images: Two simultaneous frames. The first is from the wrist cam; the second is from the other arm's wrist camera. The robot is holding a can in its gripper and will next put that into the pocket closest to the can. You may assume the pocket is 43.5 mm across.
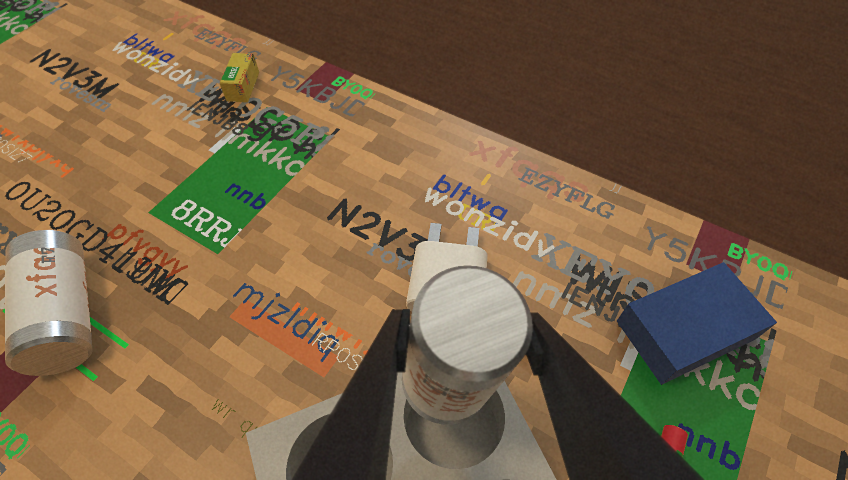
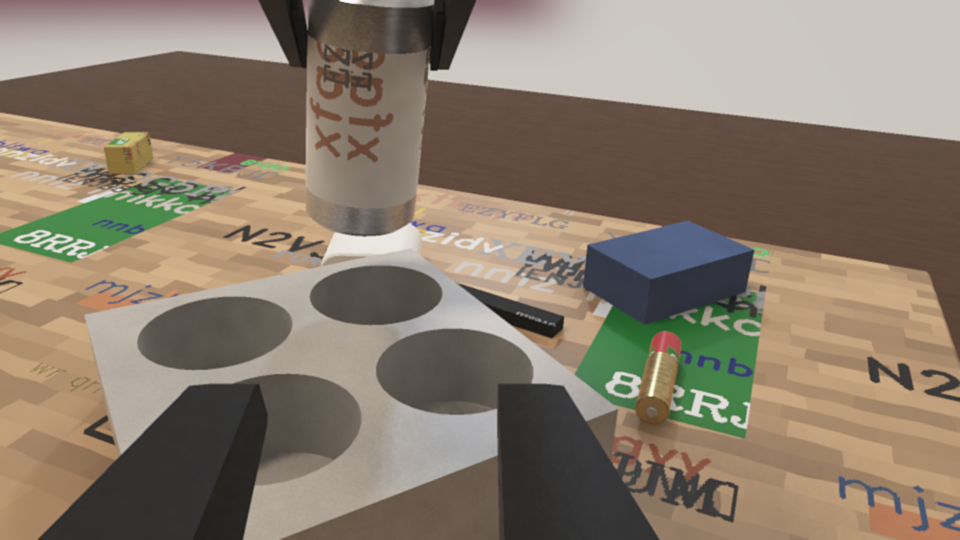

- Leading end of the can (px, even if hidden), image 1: (445, 379)
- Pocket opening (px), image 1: (454, 414)
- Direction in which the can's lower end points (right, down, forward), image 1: [-0.08, 0.48, 0.87]
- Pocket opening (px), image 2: (376, 292)
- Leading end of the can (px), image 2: (360, 214)
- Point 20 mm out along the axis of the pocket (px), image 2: (375, 236)
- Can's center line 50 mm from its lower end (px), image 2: (369, 58)
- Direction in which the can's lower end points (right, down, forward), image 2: [-0.13, 0.86, 0.49]
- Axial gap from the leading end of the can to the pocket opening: 25.1 mm
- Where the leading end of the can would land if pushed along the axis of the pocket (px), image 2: (363, 284)
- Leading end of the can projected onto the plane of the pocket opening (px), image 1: (443, 399)

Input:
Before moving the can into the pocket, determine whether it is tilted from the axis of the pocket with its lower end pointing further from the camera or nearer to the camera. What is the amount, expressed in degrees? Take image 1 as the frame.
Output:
Further, 4.3 degrees

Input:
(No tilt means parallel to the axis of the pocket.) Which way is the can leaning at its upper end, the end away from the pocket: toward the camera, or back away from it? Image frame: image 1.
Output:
Toward the camera

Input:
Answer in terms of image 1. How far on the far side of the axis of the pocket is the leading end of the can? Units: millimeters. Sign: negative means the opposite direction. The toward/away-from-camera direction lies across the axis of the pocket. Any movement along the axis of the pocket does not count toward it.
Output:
6.0

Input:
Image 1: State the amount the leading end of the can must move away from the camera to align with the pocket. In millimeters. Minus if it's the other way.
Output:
-6.0

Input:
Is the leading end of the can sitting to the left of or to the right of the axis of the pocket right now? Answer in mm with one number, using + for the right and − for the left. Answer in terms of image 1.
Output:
-5.3

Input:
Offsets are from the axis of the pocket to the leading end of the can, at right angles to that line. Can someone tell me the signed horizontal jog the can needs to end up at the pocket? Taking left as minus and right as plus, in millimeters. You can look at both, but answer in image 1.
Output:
+5.3 mm

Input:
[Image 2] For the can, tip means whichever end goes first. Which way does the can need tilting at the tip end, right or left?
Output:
Right
